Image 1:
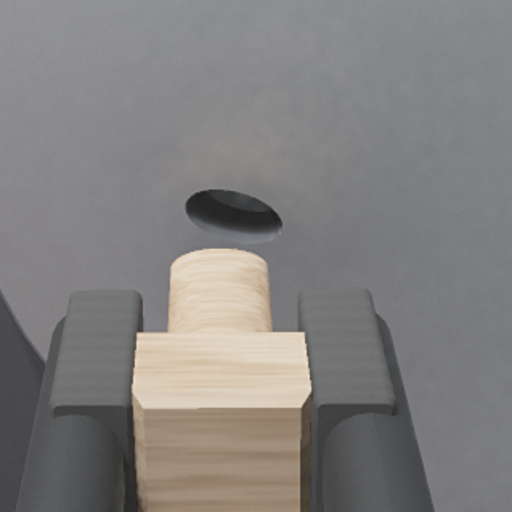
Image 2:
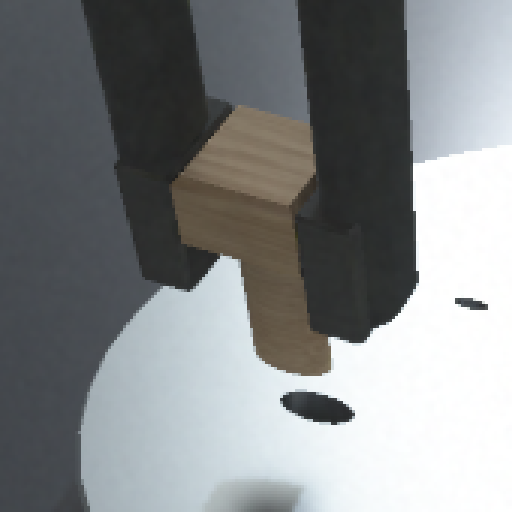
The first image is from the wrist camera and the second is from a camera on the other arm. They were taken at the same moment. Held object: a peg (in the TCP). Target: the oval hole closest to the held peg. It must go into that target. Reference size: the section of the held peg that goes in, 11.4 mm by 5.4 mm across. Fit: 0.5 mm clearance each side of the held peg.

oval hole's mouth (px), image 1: [233, 216]
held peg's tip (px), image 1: [219, 268]
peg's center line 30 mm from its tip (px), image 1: [222, 453]
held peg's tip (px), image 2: [293, 358]
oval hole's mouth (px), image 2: [317, 406]
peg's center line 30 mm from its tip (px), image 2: [266, 170]
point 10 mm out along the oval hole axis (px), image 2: [309, 341]
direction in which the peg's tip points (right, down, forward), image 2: [0.02, 0.59, 0.81]
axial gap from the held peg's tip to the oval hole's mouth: 9 mm
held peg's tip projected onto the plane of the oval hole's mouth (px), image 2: [301, 418]
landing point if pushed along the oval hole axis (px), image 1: [228, 242]
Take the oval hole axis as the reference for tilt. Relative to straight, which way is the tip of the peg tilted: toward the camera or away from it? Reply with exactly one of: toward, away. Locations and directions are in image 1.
toward
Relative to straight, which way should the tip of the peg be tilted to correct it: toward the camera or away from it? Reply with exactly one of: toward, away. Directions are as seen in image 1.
away
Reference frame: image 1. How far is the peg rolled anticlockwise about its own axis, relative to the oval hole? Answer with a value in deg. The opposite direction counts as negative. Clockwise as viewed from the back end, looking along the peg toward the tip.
+12
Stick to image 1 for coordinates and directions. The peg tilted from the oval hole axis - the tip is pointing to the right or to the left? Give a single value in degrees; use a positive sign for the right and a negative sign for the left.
-11
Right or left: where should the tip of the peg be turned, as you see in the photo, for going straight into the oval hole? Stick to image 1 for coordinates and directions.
right
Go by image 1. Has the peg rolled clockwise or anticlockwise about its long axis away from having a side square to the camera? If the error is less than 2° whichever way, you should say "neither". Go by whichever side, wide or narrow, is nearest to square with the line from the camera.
neither
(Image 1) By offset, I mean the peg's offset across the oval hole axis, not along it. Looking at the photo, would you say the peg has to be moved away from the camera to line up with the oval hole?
No
